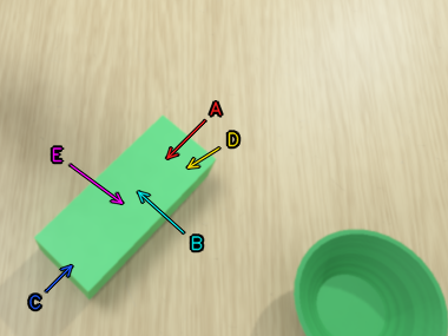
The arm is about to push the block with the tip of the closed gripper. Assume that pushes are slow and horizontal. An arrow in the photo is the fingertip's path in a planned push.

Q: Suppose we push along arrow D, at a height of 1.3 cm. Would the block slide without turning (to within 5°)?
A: Yes
